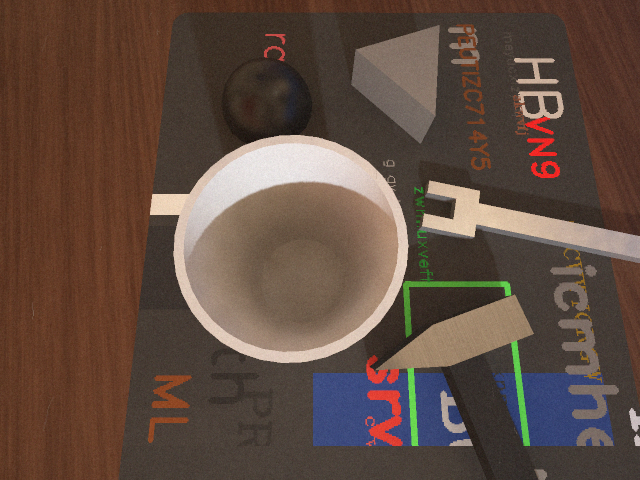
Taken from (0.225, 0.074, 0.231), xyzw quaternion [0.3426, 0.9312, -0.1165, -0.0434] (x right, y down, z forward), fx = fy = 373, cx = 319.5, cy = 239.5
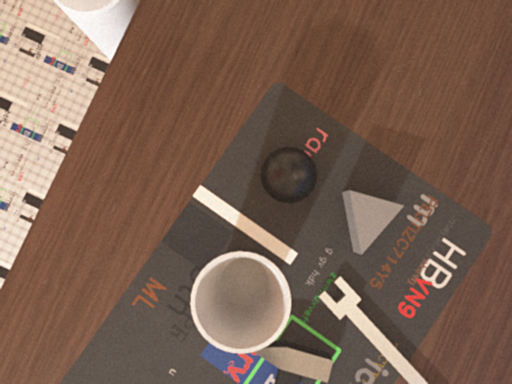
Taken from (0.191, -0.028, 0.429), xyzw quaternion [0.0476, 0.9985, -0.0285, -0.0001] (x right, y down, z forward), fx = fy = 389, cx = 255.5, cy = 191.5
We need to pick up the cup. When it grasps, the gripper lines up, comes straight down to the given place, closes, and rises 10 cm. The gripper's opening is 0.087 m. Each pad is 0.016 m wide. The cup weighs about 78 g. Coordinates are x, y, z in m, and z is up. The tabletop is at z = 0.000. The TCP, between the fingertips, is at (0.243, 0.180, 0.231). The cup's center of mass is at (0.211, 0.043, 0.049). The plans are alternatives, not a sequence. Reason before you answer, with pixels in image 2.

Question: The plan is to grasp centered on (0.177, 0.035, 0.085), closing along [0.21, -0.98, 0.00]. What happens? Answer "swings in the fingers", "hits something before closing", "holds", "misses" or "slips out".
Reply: Open fingertips: (265, 237) and (295, 333)
Their height above the table: 0.085 m
Way in: clear.
The fingers overlap it by 0.017 m from their tips.
They meet a corner or a slope.
That's too steep for friction to hold.
Answer: slips out

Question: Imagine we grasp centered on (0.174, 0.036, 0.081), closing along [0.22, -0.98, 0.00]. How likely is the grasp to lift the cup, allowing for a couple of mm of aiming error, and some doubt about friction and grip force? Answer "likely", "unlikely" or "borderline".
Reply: Open fingertips: (267, 237) and (298, 331)
Their height above the table: 0.081 m
Way in: clear.
The fingers overlap it by 0.022 m from their tips.
They meet a corner or a slope.
That's too steep for friction to hold.
Answer: unlikely
